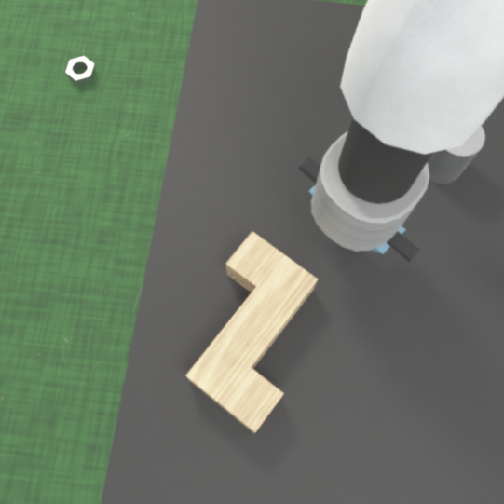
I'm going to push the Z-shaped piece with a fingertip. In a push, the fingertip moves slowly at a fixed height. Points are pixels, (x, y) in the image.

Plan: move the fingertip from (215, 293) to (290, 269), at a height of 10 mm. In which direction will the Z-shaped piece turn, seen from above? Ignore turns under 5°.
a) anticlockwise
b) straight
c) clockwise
c

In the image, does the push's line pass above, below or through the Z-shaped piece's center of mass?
Above it

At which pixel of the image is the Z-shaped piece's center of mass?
(253, 329)
